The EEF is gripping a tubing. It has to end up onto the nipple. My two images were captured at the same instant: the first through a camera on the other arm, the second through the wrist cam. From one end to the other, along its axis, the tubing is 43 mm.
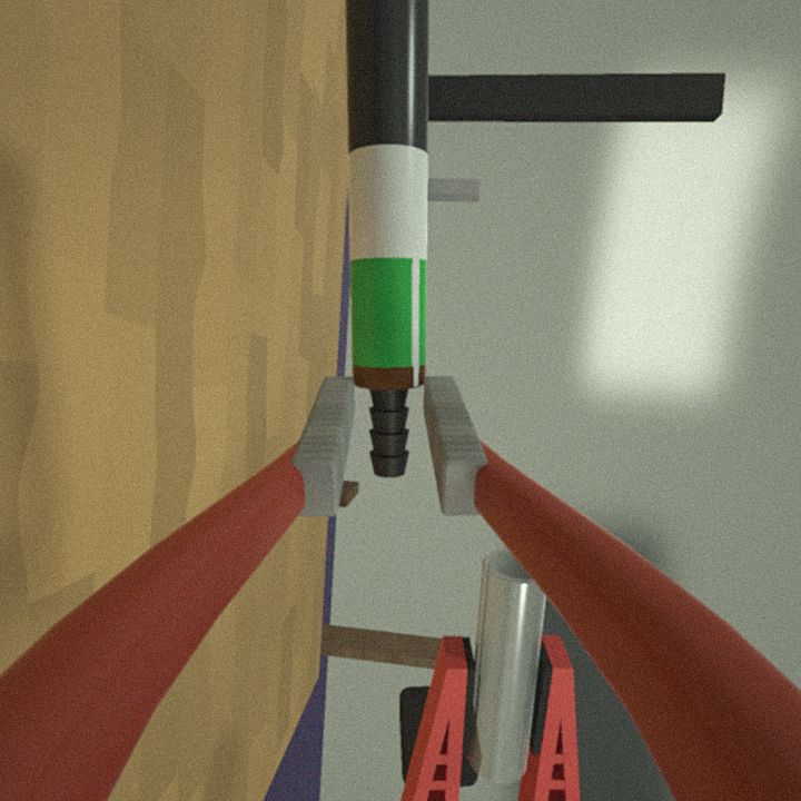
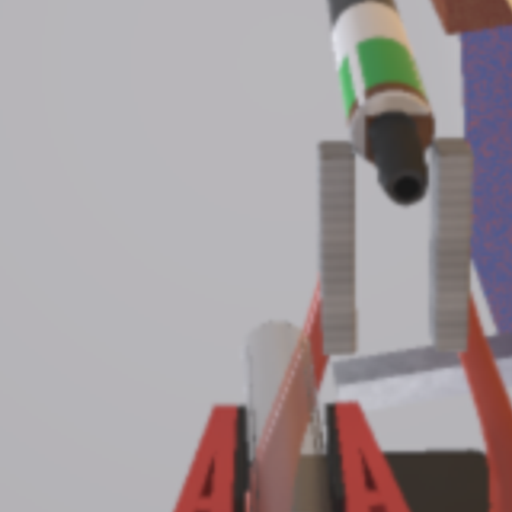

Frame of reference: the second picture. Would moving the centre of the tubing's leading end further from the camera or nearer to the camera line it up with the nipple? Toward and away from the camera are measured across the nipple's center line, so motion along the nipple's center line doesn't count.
Nearer
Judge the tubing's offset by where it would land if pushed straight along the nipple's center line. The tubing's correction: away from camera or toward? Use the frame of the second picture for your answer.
Toward the camera.
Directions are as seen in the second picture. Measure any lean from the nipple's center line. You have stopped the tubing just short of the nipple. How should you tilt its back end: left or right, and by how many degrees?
Left, 3°
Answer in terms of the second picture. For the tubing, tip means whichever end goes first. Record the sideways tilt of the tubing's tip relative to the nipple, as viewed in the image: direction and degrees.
Left, 3°
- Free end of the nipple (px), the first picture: (389, 472)
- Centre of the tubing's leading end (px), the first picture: (515, 564)
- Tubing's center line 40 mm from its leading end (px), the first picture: (497, 743)
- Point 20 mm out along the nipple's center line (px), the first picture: (389, 550)
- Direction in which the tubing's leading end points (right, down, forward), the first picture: [0.04, -0.98, -0.19]
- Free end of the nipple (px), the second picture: (406, 187)
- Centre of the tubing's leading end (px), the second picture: (276, 348)
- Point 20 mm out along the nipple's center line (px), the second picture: (423, 253)
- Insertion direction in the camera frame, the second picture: [-0.03, -0.41, 0.91]
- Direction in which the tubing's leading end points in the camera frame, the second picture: [-0.07, -0.40, 0.92]
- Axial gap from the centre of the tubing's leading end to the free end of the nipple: 9 mm
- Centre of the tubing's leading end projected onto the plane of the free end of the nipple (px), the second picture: (275, 315)
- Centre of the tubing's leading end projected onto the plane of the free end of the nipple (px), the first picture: (517, 518)
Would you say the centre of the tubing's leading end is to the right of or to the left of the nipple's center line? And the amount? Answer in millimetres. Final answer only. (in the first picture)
Right, 27 mm
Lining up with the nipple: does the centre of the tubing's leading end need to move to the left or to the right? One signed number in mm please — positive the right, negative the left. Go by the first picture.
-27
